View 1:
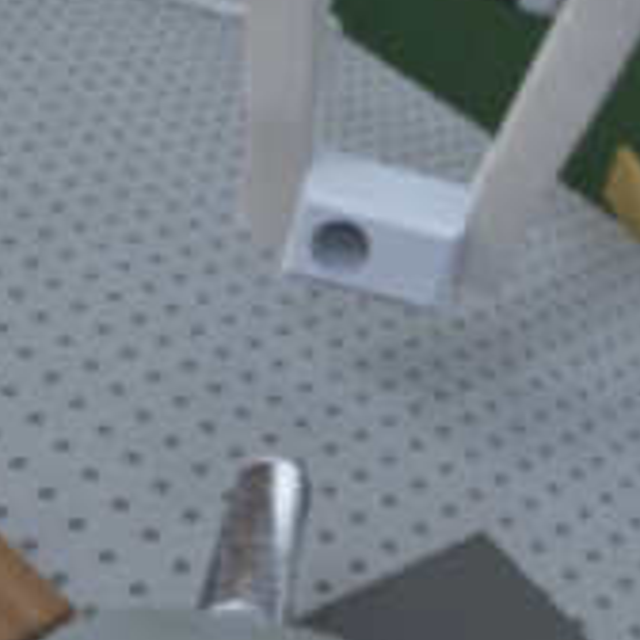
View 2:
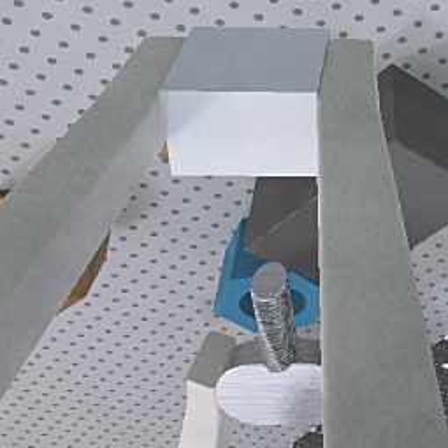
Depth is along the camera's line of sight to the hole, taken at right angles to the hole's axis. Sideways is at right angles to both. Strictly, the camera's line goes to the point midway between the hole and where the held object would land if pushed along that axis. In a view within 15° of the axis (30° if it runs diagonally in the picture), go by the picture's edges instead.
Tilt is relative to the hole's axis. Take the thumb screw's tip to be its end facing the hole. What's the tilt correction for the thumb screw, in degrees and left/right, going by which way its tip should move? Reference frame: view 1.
3.2° right
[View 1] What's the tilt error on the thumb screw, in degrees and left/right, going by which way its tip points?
3.2° left
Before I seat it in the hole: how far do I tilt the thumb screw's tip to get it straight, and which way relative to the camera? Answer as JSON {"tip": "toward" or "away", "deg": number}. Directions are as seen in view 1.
{"tip": "toward", "deg": 1.6}
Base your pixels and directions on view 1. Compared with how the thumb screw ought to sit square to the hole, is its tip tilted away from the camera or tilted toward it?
Away from the camera
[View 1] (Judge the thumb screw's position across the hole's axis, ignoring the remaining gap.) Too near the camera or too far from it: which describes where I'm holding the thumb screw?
Too far from it.
